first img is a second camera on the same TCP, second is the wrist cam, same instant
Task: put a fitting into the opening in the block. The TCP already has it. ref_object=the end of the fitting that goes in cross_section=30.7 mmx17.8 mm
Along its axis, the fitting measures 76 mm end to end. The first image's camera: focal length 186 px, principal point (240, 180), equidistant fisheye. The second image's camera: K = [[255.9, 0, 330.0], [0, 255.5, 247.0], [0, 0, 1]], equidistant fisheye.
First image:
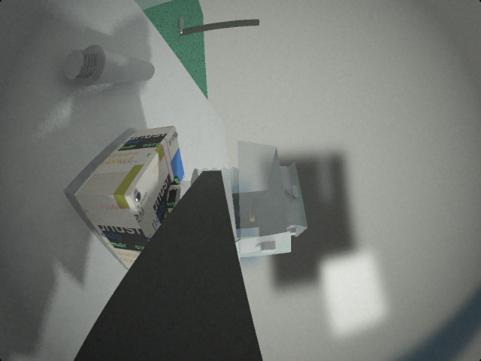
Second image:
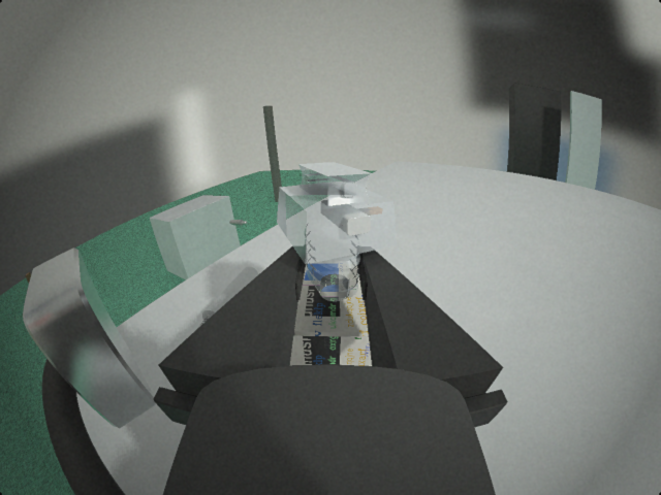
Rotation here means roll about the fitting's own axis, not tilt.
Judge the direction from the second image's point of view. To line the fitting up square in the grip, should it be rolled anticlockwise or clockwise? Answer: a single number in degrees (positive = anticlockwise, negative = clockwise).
-24

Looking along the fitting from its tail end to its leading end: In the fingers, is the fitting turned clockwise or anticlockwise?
anticlockwise
